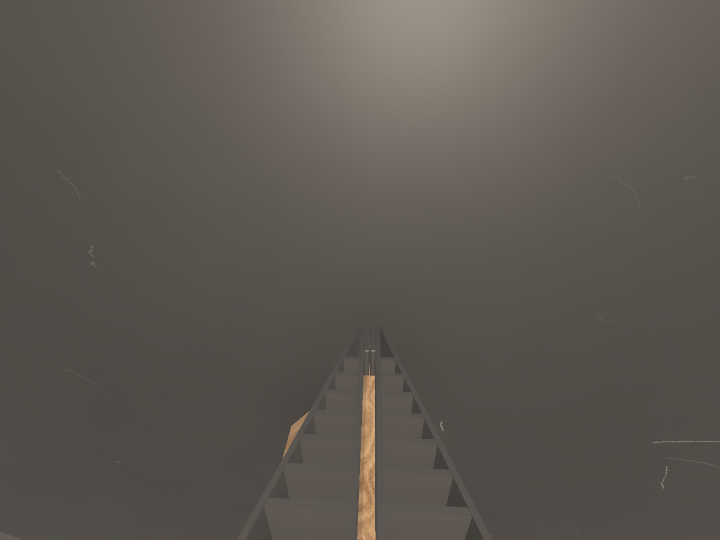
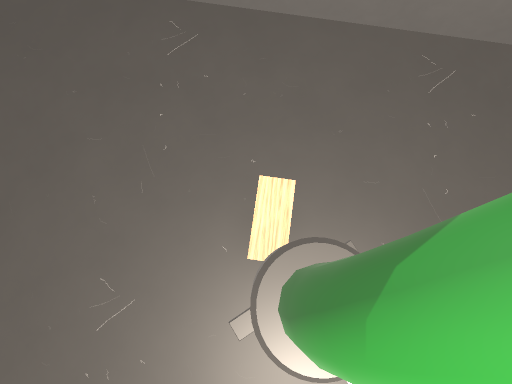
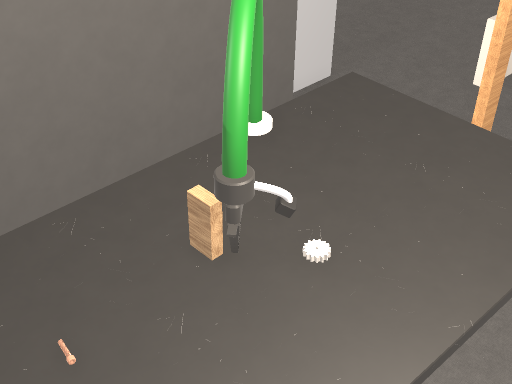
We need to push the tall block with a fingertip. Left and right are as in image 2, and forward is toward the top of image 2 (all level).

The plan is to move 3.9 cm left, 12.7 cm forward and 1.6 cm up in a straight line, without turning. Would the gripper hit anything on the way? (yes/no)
yes
